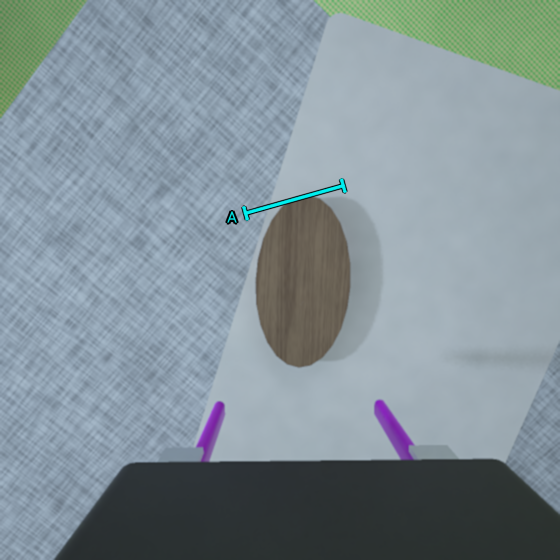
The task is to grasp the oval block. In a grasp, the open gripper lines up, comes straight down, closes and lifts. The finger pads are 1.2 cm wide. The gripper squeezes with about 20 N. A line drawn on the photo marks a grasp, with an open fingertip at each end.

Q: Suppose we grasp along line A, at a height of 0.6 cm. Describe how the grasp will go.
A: It slips out as the fingers close.

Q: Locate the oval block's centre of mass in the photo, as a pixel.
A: (302, 283)
